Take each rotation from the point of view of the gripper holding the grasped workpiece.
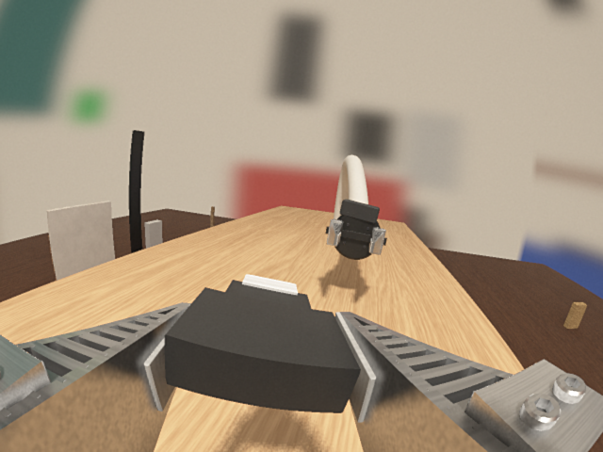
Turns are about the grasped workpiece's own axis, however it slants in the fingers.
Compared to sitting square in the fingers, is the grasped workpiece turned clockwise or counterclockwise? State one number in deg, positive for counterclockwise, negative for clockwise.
-9
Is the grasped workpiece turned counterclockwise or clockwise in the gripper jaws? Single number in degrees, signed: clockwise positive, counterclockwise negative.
+9
